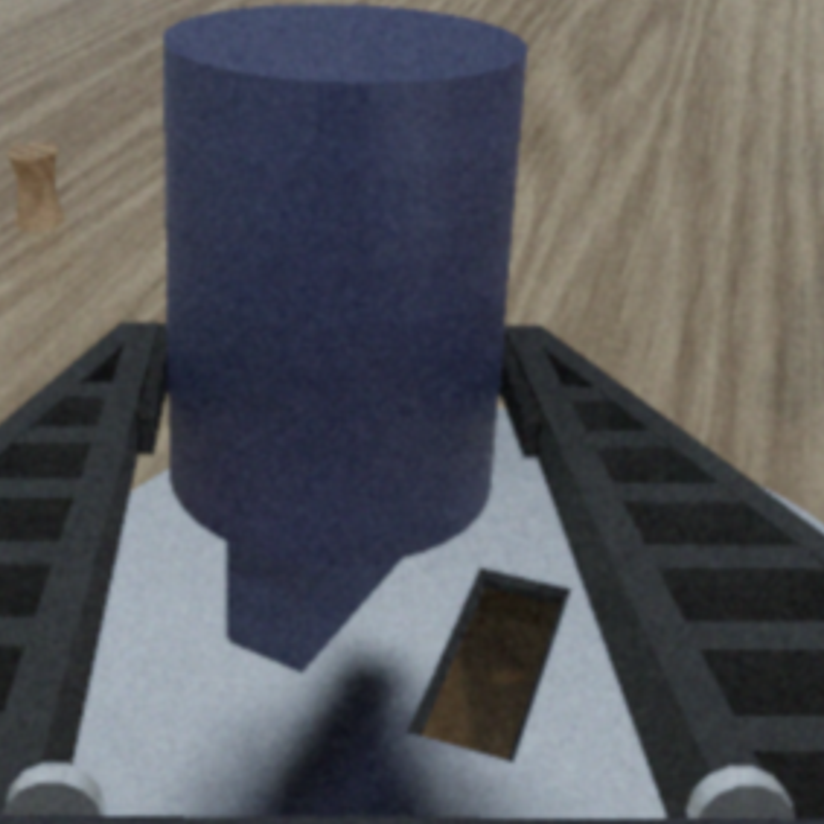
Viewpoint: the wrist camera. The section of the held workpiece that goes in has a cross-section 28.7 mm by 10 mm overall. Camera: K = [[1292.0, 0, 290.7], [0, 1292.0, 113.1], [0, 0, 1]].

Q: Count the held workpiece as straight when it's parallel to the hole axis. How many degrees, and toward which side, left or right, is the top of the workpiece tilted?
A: 3 degrees, right
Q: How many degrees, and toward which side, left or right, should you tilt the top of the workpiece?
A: 3 degrees, left
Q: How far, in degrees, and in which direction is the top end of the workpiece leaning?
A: 3° to the right
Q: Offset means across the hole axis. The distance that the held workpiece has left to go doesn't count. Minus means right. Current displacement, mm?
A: 20.6 mm
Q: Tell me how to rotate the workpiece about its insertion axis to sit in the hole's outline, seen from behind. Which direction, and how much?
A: Counterclockwise, 8 degrees
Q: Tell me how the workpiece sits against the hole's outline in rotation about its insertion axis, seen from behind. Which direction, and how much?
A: Clockwise, 8 degrees
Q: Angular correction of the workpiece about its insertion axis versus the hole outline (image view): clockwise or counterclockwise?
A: counterclockwise
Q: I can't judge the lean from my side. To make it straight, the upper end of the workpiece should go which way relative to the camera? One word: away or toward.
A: toward
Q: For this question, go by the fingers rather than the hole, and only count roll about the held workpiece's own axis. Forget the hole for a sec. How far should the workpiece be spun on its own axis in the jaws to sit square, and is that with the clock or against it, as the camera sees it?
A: 31 degrees against the clock
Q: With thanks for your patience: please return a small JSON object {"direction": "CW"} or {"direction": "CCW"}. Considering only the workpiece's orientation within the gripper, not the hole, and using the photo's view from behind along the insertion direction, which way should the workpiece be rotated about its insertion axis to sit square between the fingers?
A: {"direction": "CCW"}
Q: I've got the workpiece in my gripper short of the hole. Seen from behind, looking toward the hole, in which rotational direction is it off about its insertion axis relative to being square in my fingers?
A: Clockwise
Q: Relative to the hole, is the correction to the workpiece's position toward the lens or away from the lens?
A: Away from the lens
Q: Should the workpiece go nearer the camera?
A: No
